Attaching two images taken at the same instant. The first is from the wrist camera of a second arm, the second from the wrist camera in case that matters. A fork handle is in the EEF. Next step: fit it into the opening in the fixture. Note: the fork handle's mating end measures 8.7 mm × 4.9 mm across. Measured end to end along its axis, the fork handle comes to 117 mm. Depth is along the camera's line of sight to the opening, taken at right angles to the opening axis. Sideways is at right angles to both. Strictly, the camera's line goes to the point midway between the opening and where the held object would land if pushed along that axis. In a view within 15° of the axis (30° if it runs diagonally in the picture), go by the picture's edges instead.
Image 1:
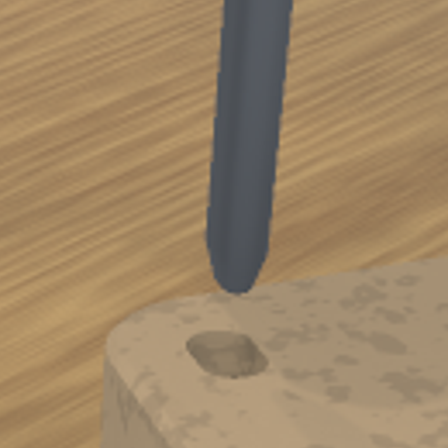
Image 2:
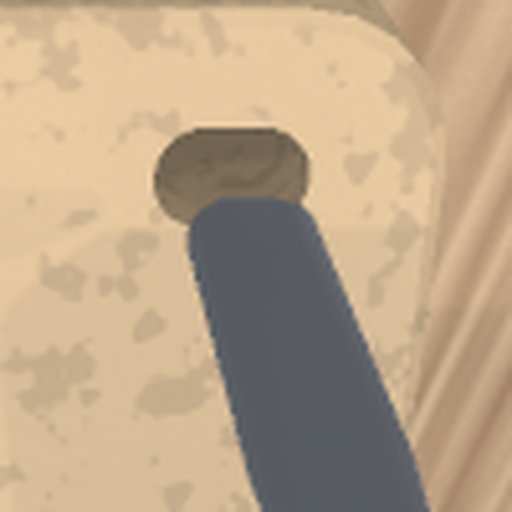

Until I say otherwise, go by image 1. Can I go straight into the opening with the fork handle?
Yes. It's lined up and straight, so push it straight in.
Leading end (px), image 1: [232, 283]
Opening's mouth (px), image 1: [226, 353]
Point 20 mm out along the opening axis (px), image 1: [242, 172]
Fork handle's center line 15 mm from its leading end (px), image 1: [245, 142]
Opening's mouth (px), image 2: [232, 178]
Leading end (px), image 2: [245, 217]
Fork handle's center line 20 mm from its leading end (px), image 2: [283, 330]
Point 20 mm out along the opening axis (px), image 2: [267, 280]
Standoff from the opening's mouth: 0.0081 m
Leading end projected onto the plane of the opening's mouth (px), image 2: [232, 178]
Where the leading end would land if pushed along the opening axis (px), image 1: [226, 353]
